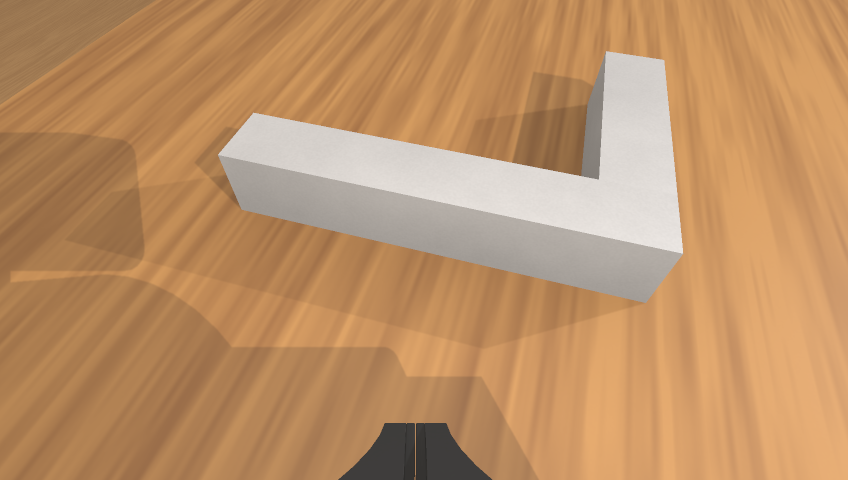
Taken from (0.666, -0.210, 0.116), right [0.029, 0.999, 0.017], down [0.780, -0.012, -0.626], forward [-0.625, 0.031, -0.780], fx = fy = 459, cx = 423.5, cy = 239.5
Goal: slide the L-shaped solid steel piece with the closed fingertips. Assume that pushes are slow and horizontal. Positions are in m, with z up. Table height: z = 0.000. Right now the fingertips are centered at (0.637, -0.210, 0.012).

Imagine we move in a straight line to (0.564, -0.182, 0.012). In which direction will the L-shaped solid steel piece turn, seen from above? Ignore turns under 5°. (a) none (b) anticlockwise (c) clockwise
a

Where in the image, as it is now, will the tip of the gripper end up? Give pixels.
(499, 193)
